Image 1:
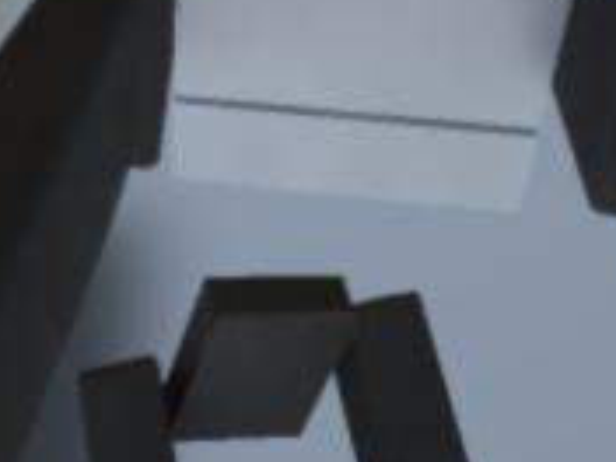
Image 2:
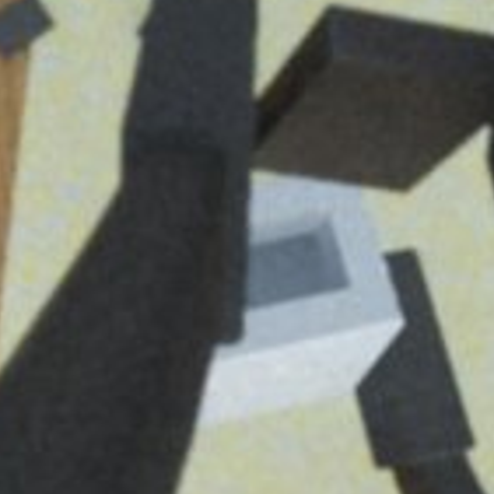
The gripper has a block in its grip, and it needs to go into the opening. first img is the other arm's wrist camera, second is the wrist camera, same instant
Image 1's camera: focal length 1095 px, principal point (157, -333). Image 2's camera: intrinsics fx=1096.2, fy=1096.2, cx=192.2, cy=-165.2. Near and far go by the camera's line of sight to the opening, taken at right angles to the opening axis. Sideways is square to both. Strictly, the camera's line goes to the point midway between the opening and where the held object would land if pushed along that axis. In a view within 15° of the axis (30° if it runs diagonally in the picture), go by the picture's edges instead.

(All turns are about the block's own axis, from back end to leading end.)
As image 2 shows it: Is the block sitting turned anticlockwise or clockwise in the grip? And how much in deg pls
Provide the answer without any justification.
anticlockwise, 2 deg
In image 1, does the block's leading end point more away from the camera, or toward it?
toward
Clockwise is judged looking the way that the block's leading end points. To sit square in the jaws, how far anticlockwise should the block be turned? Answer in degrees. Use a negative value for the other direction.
-2
